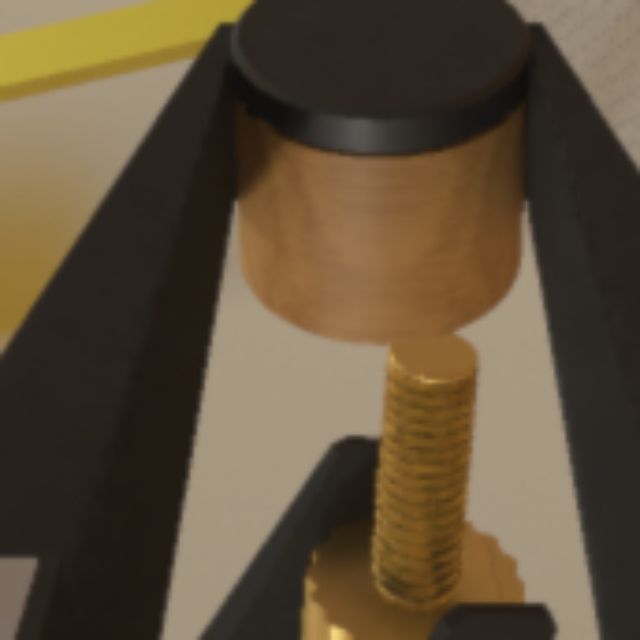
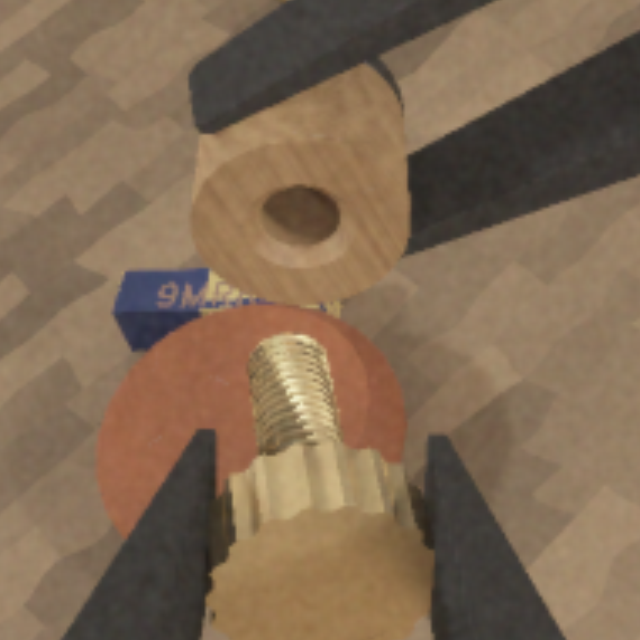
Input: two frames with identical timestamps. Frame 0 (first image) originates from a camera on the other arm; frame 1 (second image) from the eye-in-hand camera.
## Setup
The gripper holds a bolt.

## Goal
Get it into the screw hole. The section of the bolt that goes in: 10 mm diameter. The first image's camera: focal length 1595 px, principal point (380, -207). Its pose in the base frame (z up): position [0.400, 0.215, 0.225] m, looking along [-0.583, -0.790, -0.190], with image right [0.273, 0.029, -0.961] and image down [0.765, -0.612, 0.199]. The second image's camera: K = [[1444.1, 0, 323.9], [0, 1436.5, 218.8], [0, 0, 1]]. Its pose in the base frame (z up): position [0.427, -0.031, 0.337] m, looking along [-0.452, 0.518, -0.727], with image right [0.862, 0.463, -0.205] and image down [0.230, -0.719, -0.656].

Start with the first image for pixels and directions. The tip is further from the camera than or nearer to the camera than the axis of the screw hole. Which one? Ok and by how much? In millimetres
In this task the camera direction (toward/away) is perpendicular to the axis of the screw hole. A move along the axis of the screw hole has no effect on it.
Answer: Further, 4 mm
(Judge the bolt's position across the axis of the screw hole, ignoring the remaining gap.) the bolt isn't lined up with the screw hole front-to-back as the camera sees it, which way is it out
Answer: back, away from the camera
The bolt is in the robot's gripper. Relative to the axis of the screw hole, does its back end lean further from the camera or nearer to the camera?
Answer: Nearer
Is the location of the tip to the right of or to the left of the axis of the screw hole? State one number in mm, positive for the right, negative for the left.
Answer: 6
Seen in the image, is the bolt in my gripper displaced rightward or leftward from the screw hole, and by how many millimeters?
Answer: Rightward, 6 mm
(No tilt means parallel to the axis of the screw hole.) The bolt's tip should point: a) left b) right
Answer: a
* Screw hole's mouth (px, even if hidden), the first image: (380, 246)
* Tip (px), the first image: (433, 351)
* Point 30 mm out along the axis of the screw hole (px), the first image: (380, 476)
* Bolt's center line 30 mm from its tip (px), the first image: (414, 598)
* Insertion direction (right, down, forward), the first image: [0.00, -0.92, -0.38]
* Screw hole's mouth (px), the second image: (300, 227)
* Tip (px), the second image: (286, 362)
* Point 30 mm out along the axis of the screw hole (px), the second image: (294, 405)
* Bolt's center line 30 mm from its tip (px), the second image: (316, 542)
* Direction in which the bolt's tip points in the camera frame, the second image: [-0.13, -0.55, 0.83]
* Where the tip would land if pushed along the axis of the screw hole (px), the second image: (290, 267)
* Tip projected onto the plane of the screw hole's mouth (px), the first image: (435, 219)
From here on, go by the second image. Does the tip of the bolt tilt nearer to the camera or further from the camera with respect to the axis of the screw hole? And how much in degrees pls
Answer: Further, 8°
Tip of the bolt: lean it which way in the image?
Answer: Right
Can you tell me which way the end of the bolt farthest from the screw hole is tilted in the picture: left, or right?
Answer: Right
